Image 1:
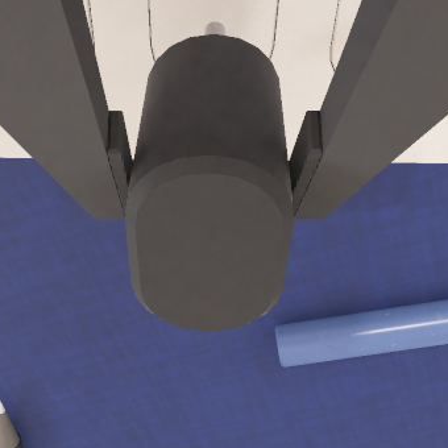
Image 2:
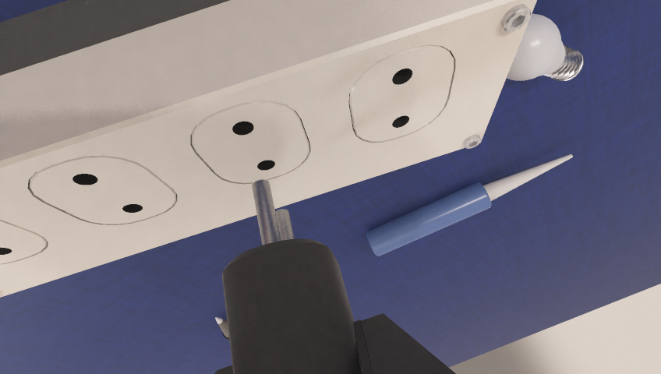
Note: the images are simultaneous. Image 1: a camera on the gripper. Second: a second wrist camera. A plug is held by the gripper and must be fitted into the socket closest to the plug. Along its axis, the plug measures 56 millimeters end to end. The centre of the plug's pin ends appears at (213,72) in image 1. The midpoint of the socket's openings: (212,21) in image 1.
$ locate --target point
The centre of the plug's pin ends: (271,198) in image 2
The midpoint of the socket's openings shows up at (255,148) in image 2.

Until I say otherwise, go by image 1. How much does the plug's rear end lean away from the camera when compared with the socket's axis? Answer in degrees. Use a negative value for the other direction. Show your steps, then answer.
If it were straight, the plug would be seen about 30° from end-on
It's seen about 30° from end-on
Its rear end leans 30 - 30 = 0°
So: 0

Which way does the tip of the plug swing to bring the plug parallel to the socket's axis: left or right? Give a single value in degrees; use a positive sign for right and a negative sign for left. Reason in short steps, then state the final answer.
Tip at (213,72)
50 mm back along its center line: (208,233)
If it were straight, that would be at (215,233)
The difference has a component of 7.1 px left
At about 6.27 px/mm, that's 7.1 / 6.27 = 1.1 mm
Its rear end leans asin(1.1 / 50) = 1° that way, so its tip points right
So: -1

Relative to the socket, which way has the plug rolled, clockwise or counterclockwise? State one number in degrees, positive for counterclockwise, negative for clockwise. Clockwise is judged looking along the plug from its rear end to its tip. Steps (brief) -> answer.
Across its tip, its midline runs from (204,72) to (223,72)
Matched to the socket, that would run from (204,72) to (223,72)
So it's rolled about 0°
So: 0

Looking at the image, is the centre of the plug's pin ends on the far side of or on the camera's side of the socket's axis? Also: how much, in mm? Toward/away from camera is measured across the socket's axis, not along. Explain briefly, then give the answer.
Image 1: tip at (213,72), socket at (212,21)
Image 2: tip at (271,198), socket at (255,148)
Let g be the gap along the axis, d the offset away from image 1's camera, and s the offset to the right in image 1
s ≈ 0.1 mm
In image 1 it looks 10.4 mm out along the axis: 0.43 g + 0.9 d = 10.4
In image 2 it looks 13.9 mm out along the axis: 0.81 g + 0.57 d - 0.14 s = 13.9
Solving: g = 13.6 mm, d = 5.0 mm
So: Far side, 5.0 mm
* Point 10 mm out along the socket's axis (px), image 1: (213,42)
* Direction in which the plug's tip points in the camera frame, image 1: [0.04, -0.71, 0.70]
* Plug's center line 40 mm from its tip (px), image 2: (303,357)
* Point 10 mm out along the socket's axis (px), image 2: (262,179)
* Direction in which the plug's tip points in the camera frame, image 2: [-0.25, -0.86, 0.46]
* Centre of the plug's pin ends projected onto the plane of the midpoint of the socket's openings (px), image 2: (262,157)
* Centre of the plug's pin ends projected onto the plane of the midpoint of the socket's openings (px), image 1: (213,42)
